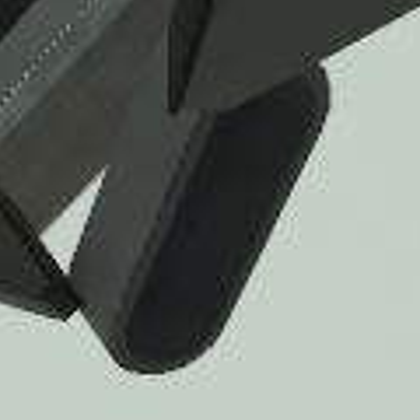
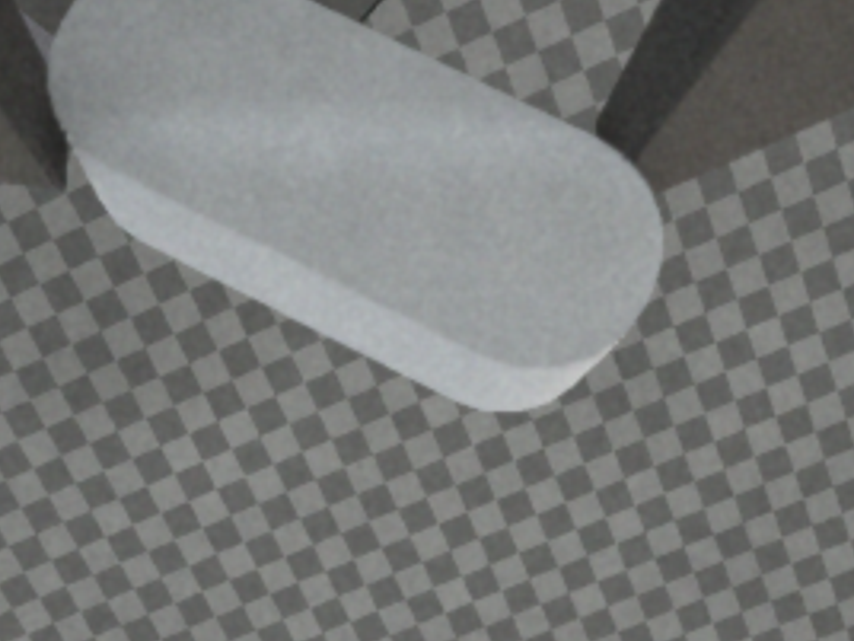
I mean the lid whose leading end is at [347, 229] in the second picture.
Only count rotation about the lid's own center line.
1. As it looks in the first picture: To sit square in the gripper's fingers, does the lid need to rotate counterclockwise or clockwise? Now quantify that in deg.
Clockwise, 27°

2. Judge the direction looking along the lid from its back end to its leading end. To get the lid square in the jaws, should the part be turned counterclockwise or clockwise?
Counterclockwise
